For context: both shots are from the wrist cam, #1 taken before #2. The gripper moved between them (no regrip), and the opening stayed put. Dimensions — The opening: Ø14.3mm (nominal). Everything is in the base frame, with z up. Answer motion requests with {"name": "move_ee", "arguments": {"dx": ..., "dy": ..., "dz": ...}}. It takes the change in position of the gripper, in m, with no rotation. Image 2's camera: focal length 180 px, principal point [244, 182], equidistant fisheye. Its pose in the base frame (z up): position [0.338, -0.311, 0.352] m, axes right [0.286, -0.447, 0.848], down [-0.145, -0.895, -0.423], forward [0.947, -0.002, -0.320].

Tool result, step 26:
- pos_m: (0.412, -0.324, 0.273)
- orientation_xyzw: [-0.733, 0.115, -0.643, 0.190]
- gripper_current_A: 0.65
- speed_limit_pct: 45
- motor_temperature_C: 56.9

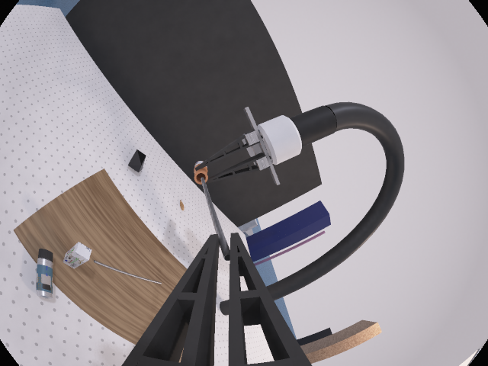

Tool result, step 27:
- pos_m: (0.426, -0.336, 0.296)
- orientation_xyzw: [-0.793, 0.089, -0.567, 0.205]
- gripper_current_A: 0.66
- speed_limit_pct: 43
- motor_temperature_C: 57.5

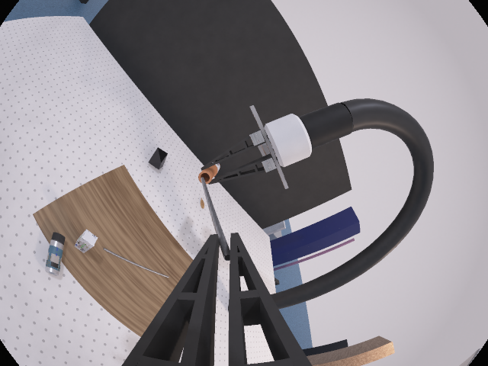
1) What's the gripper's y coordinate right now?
-0.336 m
